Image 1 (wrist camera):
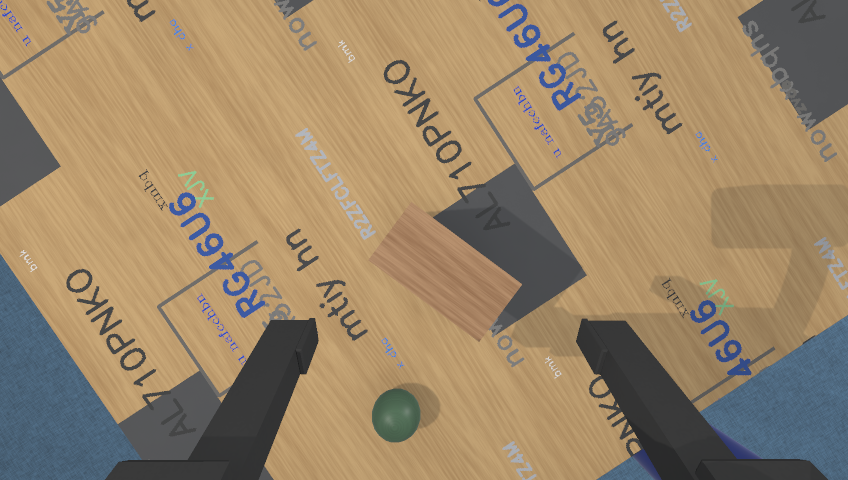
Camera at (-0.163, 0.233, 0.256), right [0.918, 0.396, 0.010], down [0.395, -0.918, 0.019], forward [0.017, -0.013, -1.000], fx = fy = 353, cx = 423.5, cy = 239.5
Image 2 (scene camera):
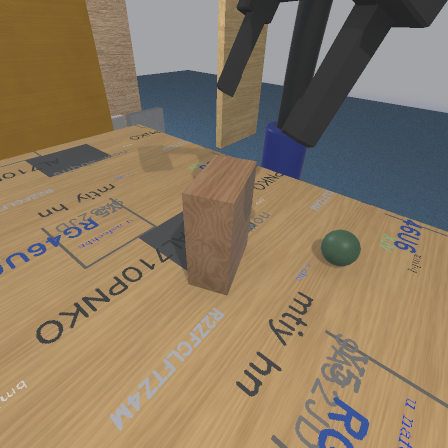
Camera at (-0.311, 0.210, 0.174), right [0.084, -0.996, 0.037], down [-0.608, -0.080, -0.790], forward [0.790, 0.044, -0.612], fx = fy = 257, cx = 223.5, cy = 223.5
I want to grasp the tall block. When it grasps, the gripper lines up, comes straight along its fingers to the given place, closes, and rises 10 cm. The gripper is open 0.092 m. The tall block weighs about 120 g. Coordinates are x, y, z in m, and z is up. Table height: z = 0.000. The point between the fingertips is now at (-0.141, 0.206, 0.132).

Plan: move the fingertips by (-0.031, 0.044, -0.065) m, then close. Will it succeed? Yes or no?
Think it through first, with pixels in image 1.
Open fingertips: (332, 198) and (504, 199)
Their height above the table: 0.067 m
Way in: clear.
The fingers overlap it by 0.026 m from their tips.
They meet a corner or a slope.
That's too steep for friction to hold.
Answer: No

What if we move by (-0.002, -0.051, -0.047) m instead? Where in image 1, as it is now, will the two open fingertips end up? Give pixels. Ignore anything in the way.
(301, 397) and (490, 397)

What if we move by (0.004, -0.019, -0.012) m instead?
(316, 368) and (553, 368)

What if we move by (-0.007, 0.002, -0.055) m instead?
(337, 291) and (518, 292)
